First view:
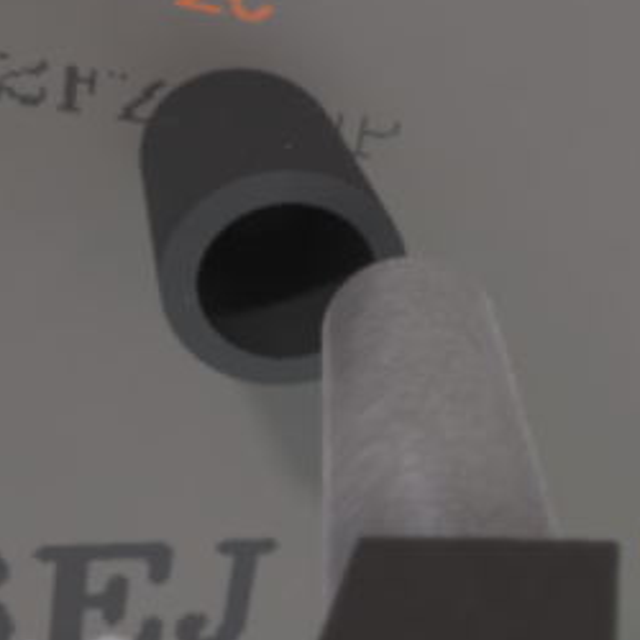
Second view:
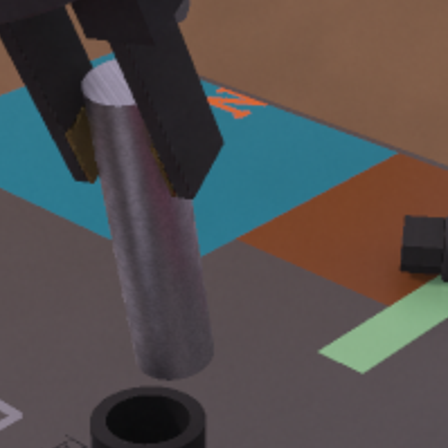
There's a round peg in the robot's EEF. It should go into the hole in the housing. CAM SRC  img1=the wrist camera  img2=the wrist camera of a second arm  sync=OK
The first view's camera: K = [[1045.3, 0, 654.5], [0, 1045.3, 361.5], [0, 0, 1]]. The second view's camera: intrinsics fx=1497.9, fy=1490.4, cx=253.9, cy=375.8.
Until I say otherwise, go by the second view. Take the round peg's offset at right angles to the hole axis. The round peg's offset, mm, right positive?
7 mm
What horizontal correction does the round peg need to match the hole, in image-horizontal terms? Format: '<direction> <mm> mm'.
left 7 mm
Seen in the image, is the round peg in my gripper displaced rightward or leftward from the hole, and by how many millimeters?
Rightward, 7 mm
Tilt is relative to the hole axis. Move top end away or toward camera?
away
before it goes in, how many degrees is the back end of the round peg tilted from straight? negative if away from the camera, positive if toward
+8°
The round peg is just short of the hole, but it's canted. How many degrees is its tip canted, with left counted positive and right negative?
-6°
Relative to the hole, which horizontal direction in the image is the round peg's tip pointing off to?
Right
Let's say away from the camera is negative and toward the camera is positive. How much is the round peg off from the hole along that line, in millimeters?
-8 mm
